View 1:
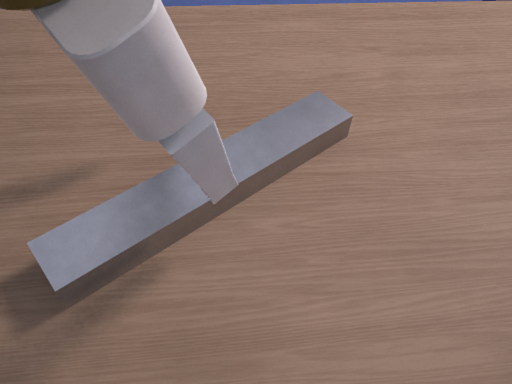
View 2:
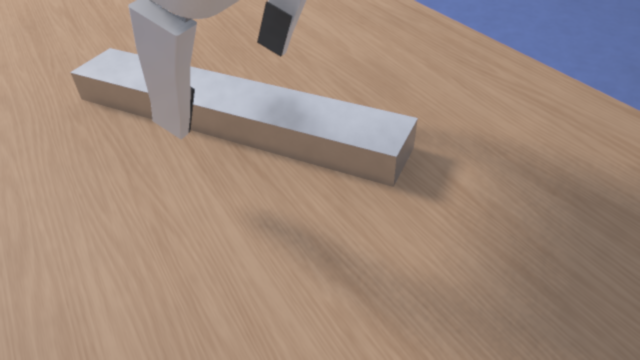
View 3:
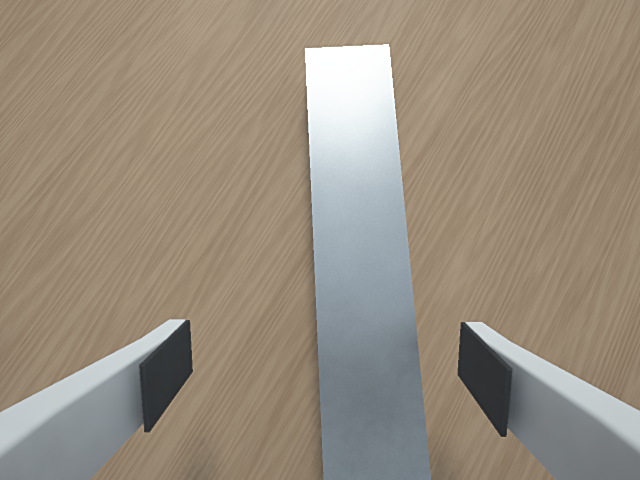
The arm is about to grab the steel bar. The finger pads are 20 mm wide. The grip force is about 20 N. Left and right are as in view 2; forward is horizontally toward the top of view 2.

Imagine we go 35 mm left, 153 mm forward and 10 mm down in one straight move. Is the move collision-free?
Yes.
